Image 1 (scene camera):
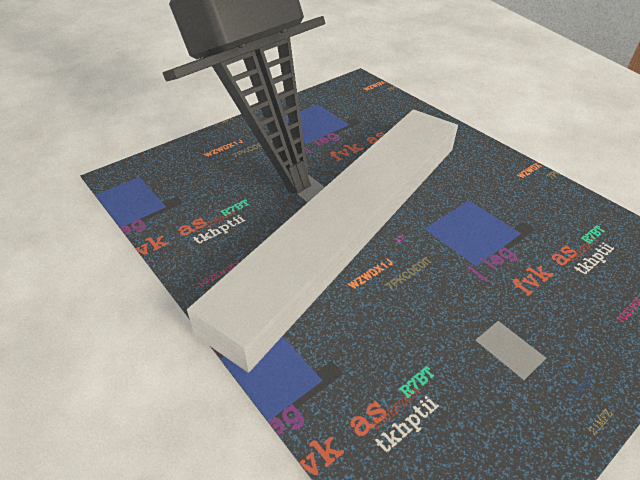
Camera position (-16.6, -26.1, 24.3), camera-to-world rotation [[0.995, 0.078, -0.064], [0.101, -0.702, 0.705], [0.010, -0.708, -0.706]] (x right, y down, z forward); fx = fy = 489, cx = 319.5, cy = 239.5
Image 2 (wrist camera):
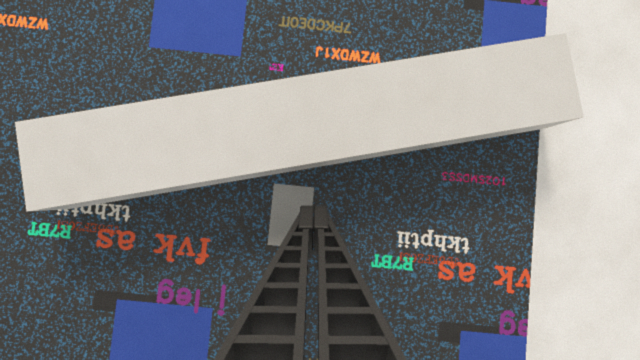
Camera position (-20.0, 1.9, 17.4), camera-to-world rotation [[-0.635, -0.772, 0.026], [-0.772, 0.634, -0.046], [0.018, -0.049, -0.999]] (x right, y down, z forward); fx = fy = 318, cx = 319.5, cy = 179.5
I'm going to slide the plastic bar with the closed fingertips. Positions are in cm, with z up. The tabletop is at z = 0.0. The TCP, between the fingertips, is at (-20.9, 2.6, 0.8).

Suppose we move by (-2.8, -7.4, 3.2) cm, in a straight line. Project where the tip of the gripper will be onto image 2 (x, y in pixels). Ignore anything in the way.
(490, 160)

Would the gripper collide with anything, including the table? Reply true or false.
false

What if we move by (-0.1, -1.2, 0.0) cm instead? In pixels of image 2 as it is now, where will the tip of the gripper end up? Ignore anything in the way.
(332, 203)

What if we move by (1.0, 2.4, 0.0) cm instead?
(264, 231)
